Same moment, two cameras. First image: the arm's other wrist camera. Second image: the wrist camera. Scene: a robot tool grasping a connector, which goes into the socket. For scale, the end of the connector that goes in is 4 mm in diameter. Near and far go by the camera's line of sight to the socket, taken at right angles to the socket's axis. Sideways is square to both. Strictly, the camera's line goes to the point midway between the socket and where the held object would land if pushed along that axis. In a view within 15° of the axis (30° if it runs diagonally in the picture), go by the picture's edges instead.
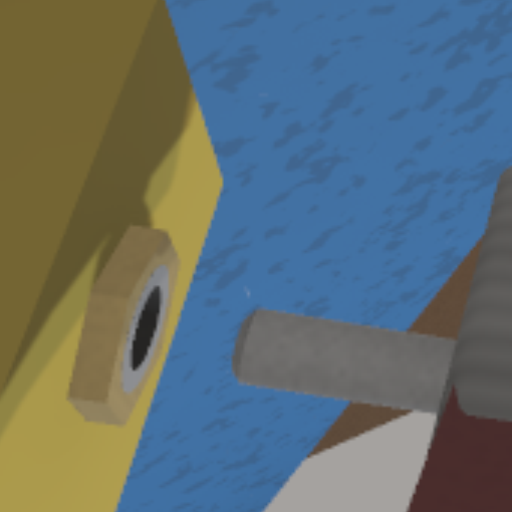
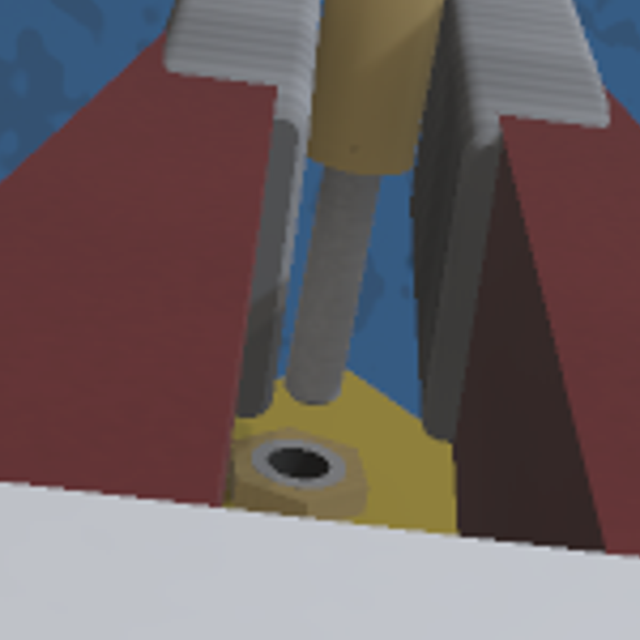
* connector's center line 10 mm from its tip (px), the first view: [415, 371]
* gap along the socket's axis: 5 mm
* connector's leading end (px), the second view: [310, 396]
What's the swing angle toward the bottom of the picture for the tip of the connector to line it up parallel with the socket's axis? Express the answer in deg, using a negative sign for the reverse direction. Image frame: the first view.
1
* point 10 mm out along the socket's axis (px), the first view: [323, 354]
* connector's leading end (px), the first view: [239, 343]
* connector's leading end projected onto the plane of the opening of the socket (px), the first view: [145, 329]
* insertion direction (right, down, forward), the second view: [-0.16, 0.96, 0.23]
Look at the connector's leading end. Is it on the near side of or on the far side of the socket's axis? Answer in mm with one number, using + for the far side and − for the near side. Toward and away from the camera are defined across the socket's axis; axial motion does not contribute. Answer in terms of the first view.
0
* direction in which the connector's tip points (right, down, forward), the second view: [-0.18, 0.96, 0.22]
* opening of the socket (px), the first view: [145, 327]
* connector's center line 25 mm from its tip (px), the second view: [373, 56]
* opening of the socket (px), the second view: [298, 463]
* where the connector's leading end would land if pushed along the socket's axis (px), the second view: [299, 464]
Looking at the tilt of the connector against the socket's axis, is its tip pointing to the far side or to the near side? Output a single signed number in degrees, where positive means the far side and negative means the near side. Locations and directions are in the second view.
-1
